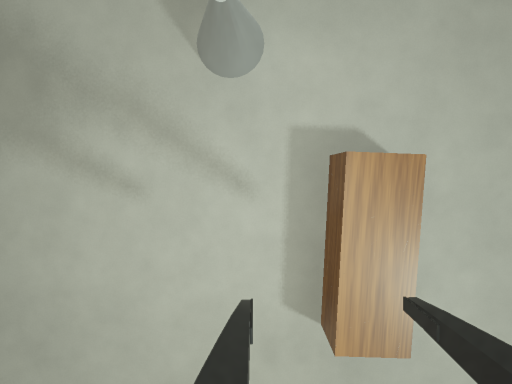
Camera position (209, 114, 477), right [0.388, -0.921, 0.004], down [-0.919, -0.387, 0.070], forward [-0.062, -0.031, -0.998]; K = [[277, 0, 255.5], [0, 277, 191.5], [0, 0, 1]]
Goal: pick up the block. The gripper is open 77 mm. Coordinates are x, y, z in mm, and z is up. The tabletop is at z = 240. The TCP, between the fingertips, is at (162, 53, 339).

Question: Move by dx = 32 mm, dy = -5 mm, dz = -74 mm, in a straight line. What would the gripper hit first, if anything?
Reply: The block

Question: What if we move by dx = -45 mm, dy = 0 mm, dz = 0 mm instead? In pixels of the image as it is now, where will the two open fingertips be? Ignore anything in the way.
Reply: (219, 382) and (366, 380)

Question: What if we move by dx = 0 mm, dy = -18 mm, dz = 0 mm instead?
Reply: (284, 318) and (434, 316)

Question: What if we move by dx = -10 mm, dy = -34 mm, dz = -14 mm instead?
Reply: (301, 332) and (436, 330)

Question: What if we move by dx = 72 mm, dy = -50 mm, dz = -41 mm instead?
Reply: (366, 204) and (484, 202)
